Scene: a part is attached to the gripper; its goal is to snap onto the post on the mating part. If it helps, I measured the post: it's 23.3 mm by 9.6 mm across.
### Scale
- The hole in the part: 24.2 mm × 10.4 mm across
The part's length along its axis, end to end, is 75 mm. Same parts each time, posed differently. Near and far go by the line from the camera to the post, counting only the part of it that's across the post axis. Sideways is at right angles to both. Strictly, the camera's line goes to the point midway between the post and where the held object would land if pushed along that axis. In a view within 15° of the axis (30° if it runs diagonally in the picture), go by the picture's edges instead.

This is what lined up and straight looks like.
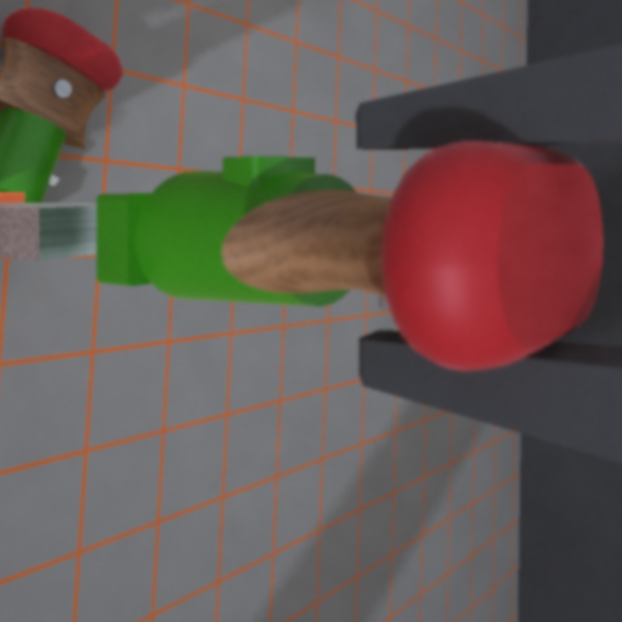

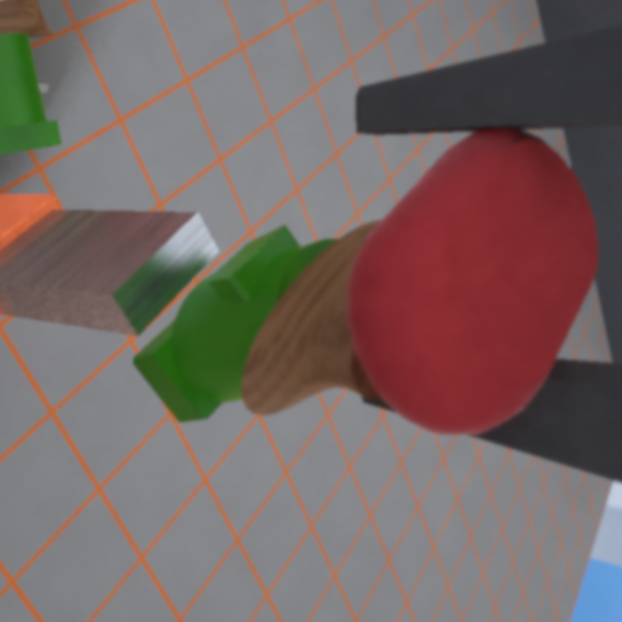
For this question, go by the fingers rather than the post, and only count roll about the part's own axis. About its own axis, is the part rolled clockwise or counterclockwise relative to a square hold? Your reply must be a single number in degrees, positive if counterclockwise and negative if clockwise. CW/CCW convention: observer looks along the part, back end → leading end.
31
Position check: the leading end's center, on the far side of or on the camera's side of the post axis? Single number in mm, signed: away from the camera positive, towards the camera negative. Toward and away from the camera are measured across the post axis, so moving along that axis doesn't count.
9.9
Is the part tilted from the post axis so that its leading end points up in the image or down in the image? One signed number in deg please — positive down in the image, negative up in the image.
13
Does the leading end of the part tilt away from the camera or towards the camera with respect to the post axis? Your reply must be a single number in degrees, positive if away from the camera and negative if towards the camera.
14
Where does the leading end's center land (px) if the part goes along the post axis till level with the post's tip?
(198, 337)
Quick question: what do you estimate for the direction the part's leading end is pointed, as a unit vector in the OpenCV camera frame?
[-0.69, 0.30, 0.66]

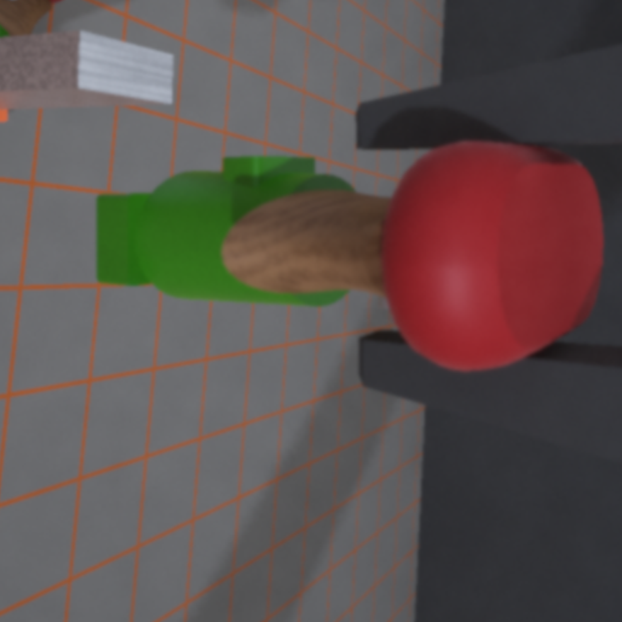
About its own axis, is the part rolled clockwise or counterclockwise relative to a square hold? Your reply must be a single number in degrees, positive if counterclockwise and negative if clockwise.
0
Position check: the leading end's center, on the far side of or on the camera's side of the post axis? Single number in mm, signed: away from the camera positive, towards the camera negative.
2.7
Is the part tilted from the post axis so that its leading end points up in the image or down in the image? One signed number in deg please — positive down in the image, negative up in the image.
2
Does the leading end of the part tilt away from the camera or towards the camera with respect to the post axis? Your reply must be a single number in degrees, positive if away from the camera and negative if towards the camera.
9
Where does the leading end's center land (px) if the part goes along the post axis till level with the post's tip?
(140, 231)
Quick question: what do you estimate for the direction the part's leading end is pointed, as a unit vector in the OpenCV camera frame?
[-0.84, 0.02, 0.54]

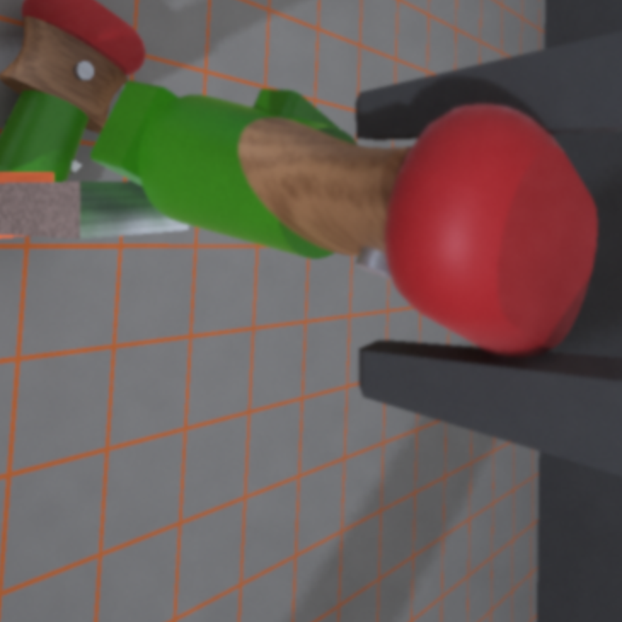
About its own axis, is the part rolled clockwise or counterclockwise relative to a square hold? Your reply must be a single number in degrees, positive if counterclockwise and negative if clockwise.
-23
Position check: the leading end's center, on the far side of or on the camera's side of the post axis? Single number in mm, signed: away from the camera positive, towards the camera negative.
3.1
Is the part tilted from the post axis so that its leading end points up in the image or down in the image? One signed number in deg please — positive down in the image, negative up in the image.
-12
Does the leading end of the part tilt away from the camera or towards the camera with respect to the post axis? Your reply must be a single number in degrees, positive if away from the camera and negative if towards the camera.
-1
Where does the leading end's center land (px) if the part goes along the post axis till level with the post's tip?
(151, 152)
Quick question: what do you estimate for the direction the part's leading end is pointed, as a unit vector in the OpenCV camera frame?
[-0.83, -0.18, 0.53]

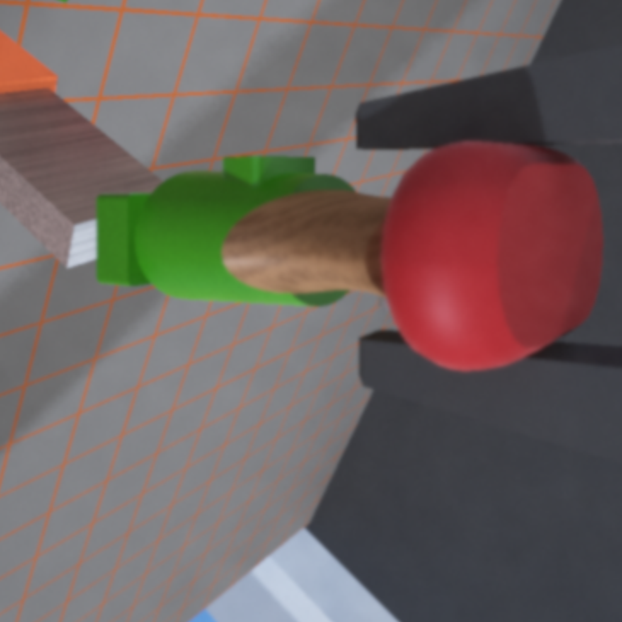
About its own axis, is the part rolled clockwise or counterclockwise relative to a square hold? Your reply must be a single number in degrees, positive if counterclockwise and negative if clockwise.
0
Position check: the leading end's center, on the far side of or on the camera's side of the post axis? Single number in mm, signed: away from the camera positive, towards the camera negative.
-3.9
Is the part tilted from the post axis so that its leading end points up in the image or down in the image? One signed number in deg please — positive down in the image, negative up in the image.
24
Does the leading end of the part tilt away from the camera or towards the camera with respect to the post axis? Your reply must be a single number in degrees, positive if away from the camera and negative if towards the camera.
22
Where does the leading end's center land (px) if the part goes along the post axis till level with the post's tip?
(132, 205)
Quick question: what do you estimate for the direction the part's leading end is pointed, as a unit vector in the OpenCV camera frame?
[-0.84, 0.02, 0.54]

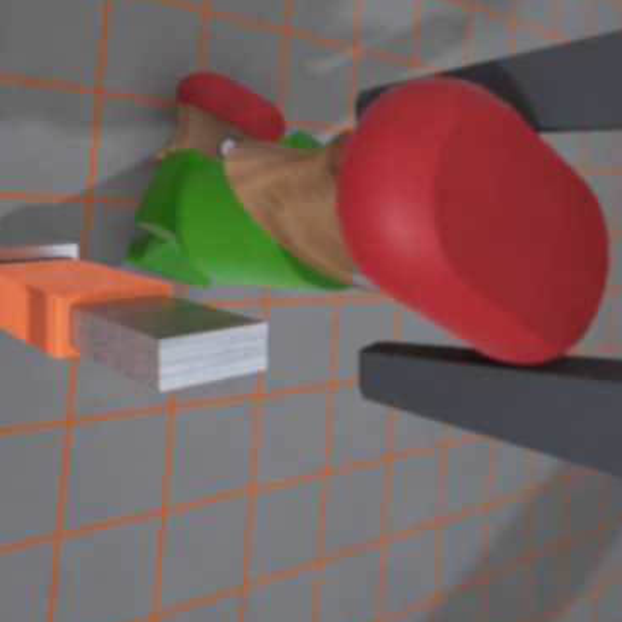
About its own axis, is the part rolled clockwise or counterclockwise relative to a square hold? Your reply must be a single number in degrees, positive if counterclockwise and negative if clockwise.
-29
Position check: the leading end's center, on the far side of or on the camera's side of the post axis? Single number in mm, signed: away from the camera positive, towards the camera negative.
-9.9
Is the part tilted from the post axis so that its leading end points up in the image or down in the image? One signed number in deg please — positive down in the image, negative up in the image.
2
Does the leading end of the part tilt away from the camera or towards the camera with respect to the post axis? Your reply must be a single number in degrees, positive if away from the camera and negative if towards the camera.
-1
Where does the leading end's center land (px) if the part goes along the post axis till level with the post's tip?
(208, 219)
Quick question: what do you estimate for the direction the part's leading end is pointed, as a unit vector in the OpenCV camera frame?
[-0.70, 0.04, 0.72]

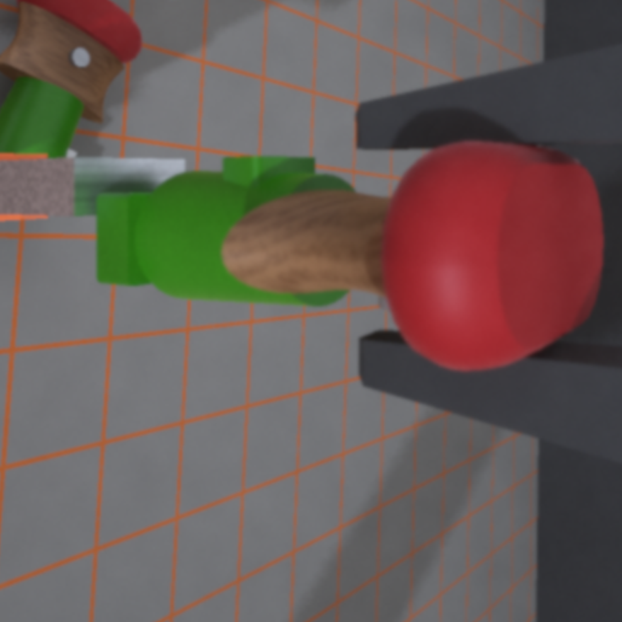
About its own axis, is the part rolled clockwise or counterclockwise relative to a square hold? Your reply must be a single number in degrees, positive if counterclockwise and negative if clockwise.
0
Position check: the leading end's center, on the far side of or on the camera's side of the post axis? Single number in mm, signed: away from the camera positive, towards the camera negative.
6.6
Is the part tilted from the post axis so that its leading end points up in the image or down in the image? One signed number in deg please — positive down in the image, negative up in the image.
0
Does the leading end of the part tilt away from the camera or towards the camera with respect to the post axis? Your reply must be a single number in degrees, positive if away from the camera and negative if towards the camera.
0
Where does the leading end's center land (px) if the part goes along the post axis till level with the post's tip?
(162, 232)
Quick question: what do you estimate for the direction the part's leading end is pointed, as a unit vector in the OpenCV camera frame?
[-0.84, 0.02, 0.54]

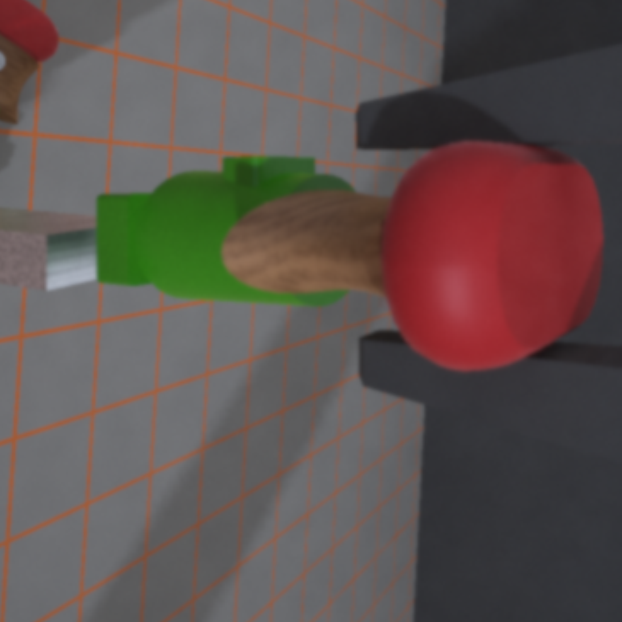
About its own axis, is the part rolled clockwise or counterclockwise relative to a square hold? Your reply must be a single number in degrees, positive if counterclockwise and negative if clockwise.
0
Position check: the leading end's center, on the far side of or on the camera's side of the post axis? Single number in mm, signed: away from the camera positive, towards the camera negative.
2.2
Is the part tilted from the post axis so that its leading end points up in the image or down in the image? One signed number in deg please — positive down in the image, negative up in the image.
2
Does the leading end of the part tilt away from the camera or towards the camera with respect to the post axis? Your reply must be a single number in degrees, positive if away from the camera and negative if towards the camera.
9
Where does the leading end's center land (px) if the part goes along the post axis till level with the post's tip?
(112, 227)
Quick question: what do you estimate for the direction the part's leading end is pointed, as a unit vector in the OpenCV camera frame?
[-0.84, 0.02, 0.54]
